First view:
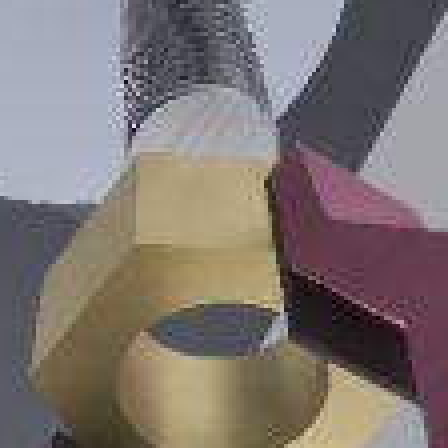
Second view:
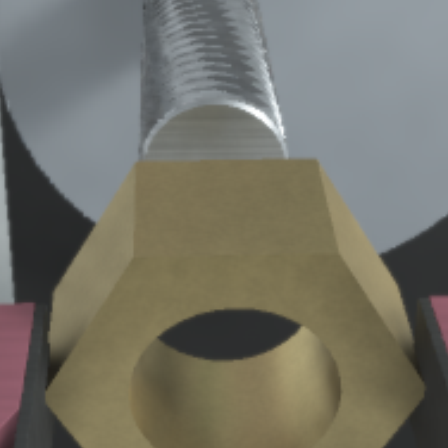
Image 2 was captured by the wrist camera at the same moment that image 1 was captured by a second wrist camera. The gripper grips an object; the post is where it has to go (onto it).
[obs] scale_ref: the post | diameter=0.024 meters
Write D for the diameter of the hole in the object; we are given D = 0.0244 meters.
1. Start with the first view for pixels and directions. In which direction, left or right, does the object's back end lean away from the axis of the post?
left
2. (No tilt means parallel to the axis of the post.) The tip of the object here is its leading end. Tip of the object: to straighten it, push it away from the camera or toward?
Toward
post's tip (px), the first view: (202, 157)
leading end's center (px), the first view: (218, 284)
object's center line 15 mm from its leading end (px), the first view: (222, 357)
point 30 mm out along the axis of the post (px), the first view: (218, 276)
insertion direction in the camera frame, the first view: [-0.02, -0.42, 0.91]
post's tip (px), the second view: (214, 168)
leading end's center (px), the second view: (225, 286)
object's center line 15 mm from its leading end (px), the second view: (232, 363)
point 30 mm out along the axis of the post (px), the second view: (224, 276)
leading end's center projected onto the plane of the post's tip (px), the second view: (214, 169)
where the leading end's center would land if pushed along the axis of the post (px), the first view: (201, 157)
